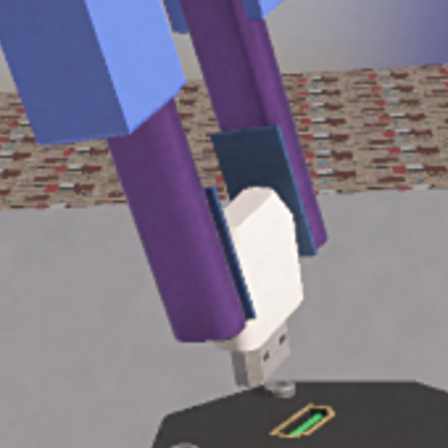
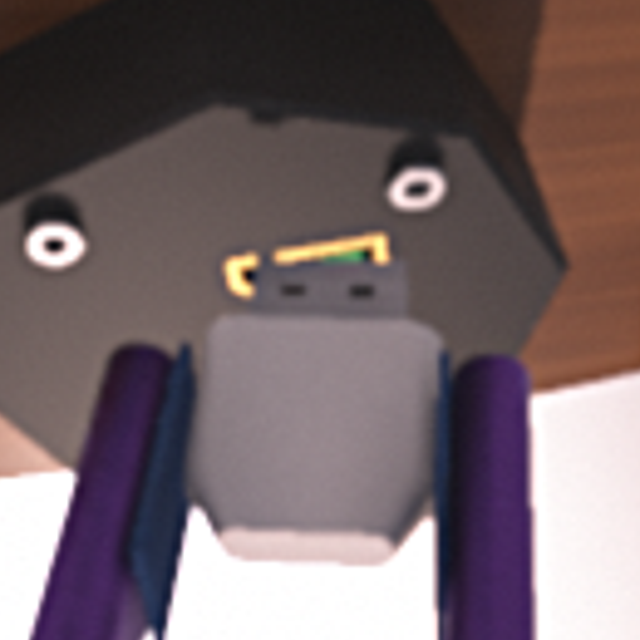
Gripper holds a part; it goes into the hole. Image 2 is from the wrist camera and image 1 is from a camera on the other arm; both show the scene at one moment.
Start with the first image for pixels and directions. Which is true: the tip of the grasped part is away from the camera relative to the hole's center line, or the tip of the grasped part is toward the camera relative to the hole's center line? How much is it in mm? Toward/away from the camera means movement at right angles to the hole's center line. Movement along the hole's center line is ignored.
5.5 mm away
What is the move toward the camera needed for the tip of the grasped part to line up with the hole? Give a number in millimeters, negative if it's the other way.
5.5
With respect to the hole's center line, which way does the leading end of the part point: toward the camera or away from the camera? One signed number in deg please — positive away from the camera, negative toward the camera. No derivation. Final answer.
12.2
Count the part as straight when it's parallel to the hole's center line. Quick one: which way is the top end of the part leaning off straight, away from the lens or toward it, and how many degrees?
Toward the lens, 12.2°
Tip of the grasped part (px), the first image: (266, 366)
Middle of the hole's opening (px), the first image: (305, 421)
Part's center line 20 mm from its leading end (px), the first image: (251, 267)
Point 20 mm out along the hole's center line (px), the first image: (305, 312)
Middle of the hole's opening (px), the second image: (308, 269)
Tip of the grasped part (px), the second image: (332, 272)
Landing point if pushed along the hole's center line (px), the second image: (318, 210)
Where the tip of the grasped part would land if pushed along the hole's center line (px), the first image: (266, 411)
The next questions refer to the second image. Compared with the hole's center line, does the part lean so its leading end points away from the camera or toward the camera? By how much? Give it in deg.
1.1° away
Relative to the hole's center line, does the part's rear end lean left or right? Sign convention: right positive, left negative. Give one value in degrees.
-13.8
